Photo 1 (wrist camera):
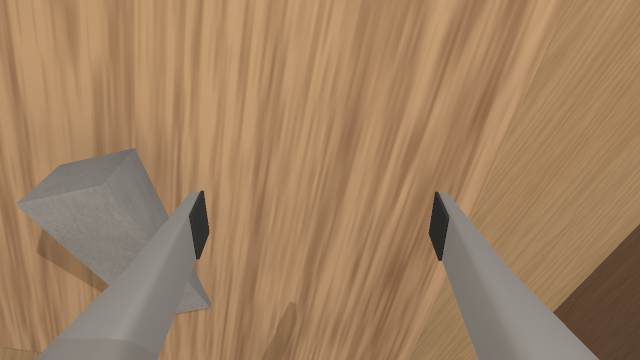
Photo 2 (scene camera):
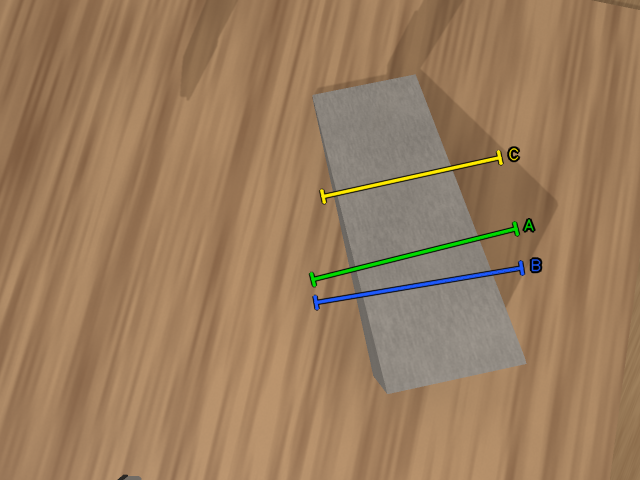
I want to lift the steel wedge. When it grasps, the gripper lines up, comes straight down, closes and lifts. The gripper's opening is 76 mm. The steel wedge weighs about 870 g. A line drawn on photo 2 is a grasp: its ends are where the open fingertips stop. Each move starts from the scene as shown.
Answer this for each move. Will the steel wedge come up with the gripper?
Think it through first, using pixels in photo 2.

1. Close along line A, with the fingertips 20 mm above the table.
Open fingertips: [312, 279] and [515, 228]
Way in: clear.
The fingers overlap it by 9 mm from their tips.
Width at the pads: 44 mm
Once gripped, the pads press on it head-on.
Weight: about 870 g
Center of mass: [410, 256], 1 mm horizontally from the middle of where it's gripped
The pads can hold that.
Answer: Yes

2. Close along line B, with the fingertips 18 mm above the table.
Open fingertips: [316, 302] and [521, 268]
Way in: clear.
The fingers overlap it by 16 mm from their tips.
Width at the pads: 44 mm
Once gripped, the pads press on it head-on.
Weight: about 870 g
Center of mass: [410, 256], 11 mm horizontally from the middle of where it's gripped
The pads can hold that.
Answer: Yes
